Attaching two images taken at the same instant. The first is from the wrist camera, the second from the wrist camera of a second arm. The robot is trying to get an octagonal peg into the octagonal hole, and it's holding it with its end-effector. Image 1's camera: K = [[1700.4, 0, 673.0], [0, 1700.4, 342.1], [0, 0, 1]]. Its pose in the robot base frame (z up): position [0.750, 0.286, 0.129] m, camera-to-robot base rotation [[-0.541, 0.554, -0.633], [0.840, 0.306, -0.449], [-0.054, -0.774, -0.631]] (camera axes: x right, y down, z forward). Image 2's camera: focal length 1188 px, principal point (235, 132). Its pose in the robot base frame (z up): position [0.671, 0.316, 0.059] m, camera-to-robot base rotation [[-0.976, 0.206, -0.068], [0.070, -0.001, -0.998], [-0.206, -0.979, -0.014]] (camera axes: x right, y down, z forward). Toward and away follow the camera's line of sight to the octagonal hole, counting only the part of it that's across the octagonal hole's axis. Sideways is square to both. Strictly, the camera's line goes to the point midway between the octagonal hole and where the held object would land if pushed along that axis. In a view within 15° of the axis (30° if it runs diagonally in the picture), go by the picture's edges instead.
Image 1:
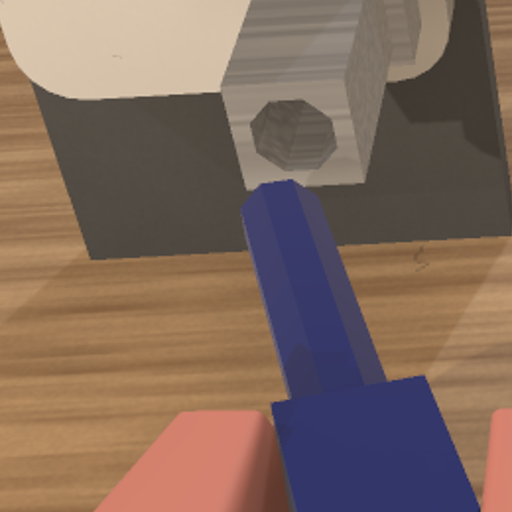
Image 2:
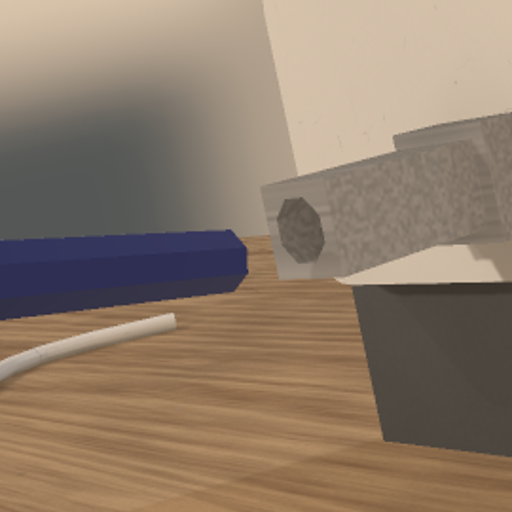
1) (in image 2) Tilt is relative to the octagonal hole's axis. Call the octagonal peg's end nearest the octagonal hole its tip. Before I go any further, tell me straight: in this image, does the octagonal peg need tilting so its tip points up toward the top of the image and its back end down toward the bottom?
Yes
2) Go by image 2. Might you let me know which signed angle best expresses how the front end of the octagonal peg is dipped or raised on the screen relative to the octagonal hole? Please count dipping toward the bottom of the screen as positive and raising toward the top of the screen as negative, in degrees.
+7°
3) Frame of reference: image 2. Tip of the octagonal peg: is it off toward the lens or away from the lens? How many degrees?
Away from the lens, 19°
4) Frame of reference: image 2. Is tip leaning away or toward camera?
away
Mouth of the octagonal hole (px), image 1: (293, 135)
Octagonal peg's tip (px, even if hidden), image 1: (280, 214)
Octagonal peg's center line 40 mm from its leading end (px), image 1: (350, 432)
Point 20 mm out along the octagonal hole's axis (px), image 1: (258, 260)
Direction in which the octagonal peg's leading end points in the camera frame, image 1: [-0.32, -0.44, 0.84]
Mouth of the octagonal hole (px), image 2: (300, 230)
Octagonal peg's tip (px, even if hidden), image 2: (224, 260)
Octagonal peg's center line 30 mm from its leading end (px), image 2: (32, 276)
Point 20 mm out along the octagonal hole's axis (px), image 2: (163, 272)
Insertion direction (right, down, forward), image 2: [0.77, -0.17, 0.62]
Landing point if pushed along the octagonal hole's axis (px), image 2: (304, 236)
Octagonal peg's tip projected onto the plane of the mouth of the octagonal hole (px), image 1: (300, 142)
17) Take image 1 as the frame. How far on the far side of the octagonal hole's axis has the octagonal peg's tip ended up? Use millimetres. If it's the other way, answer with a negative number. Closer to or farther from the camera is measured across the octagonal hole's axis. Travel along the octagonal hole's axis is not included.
+0.5
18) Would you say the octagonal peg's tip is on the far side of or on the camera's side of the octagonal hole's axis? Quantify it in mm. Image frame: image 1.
Far side, 0.5 mm
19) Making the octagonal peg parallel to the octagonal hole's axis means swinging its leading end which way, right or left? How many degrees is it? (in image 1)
Right, 12 deg
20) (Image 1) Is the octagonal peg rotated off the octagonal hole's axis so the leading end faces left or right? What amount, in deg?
Left, 12 deg
